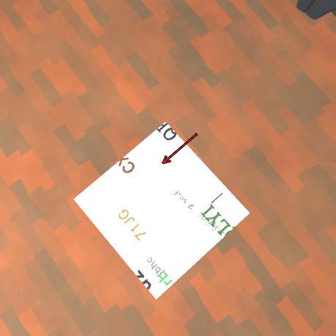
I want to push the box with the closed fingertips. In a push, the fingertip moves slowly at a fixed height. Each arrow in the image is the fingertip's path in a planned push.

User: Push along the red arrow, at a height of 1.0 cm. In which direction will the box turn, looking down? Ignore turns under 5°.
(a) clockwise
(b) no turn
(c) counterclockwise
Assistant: c
